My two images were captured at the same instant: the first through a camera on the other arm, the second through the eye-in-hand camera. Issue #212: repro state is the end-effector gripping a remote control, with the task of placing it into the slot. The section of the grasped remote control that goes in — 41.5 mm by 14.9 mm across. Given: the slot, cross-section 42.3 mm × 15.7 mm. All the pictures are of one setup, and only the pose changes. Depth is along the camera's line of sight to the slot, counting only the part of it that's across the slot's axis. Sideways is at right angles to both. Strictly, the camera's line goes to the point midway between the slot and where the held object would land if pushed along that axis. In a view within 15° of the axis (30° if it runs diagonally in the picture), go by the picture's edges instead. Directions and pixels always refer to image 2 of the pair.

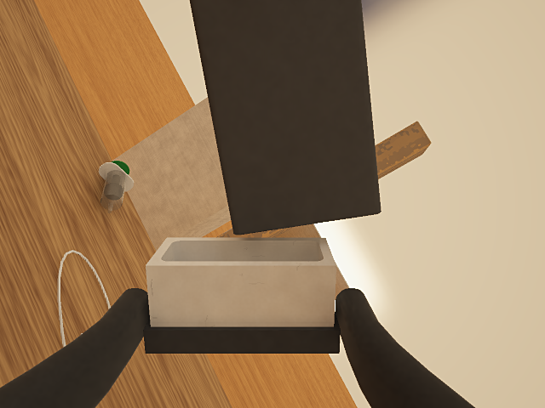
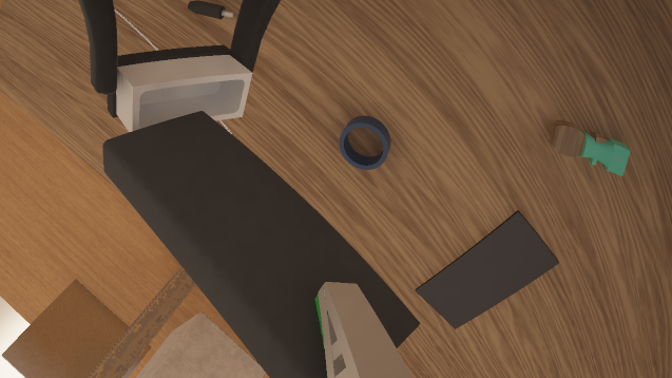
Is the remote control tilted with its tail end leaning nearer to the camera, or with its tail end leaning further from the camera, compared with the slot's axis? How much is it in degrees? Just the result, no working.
further, 6°

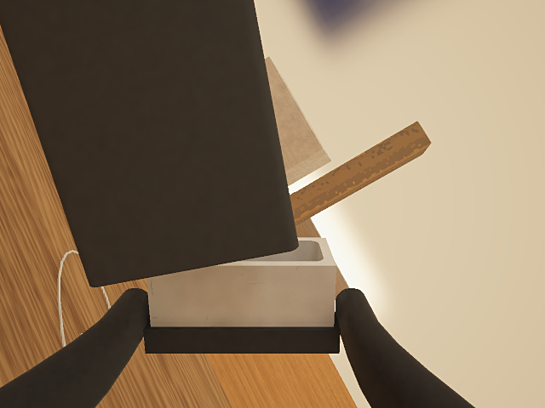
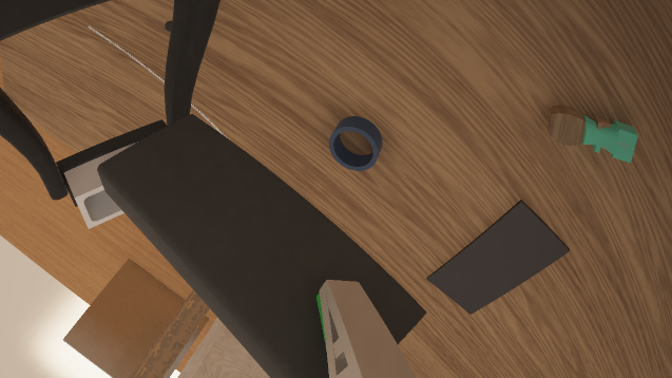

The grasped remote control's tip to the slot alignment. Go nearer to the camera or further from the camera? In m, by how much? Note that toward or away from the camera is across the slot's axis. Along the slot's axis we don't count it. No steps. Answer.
further, 0.023 m

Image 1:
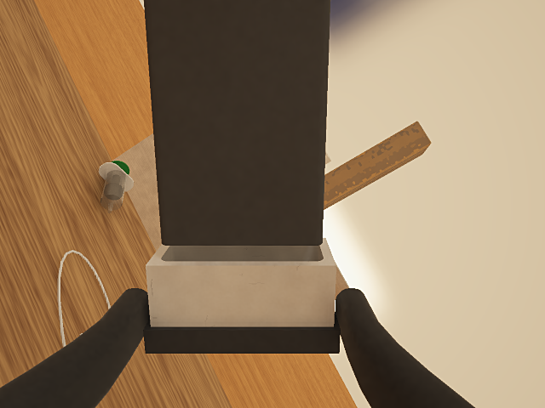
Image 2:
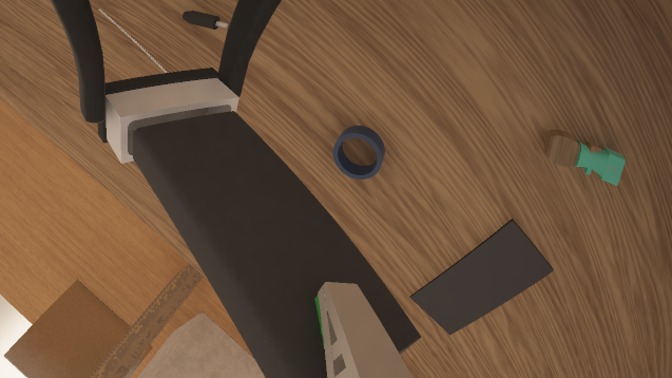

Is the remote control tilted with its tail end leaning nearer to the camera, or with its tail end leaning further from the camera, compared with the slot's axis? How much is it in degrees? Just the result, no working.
0°

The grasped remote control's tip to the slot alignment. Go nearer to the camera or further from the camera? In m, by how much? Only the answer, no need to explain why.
0.000 m
